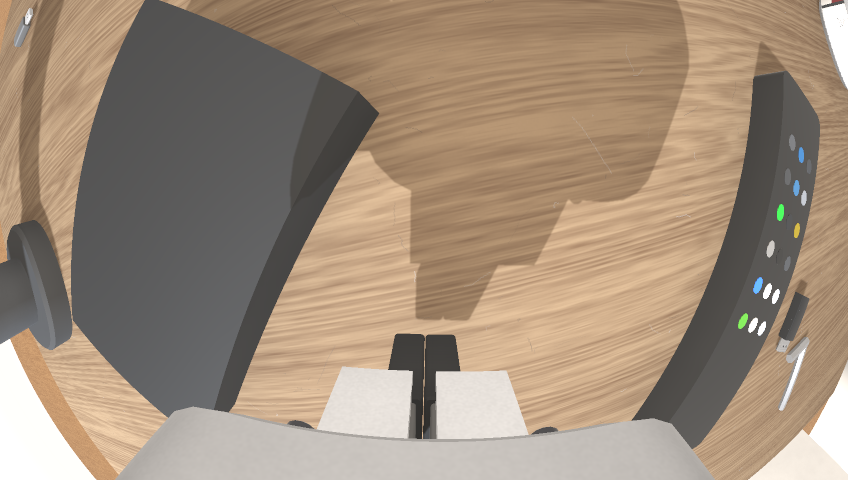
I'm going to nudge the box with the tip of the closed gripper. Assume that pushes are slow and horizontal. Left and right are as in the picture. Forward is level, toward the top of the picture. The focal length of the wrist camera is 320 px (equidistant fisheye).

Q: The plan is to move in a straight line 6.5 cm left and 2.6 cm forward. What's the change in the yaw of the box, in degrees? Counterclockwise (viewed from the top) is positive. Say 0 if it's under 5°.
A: 0
